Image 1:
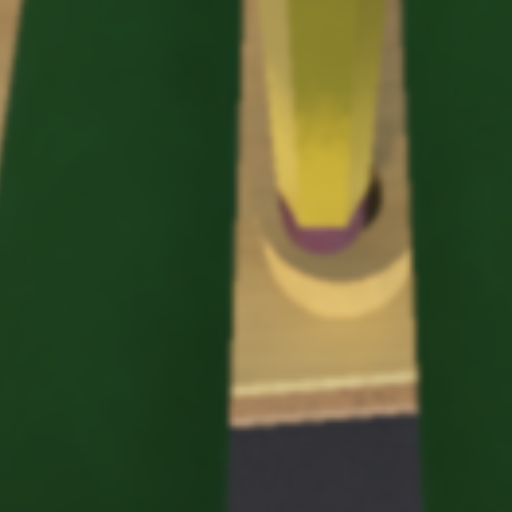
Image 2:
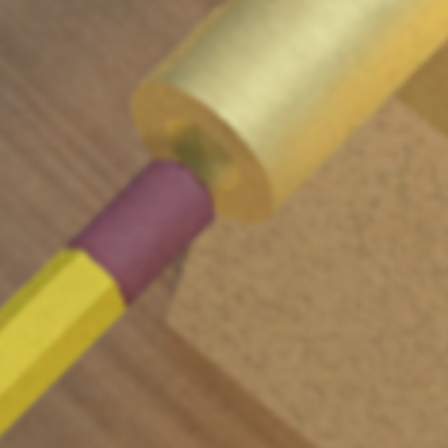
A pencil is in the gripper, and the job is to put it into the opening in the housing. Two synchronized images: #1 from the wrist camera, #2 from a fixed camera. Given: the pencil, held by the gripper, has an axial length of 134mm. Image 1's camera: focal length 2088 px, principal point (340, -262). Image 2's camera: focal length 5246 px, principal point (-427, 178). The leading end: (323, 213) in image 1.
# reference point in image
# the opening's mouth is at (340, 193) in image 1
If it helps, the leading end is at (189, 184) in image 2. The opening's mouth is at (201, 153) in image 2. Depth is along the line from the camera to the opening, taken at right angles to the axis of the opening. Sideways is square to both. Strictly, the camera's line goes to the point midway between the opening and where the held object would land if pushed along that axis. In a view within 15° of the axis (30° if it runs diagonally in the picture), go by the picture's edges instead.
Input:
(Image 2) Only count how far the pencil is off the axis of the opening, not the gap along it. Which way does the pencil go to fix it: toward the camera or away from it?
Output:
Away from the camera, 2.8 mm.
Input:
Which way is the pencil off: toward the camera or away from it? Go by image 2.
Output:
Toward the camera, 2.8 mm.
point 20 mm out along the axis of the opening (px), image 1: (339, 161)
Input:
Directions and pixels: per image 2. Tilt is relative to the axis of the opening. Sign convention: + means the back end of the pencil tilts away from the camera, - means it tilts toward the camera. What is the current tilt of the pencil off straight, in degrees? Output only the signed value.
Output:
+2.7
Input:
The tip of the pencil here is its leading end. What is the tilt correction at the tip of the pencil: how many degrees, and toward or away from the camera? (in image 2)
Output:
2.7° away from the camera
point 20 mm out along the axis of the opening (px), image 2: (61, 293)
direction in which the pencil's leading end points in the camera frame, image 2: [0.69, -0.65, 0.30]
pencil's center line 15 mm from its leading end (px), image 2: (80, 292)
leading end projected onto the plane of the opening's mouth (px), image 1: (323, 220)
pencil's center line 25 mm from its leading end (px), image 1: (322, 160)
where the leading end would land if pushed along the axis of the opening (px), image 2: (220, 153)
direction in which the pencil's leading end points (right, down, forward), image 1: [-0.01, 0.39, 0.92]
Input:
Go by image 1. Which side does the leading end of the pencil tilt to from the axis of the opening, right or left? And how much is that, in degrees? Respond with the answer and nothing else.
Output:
0.6° left
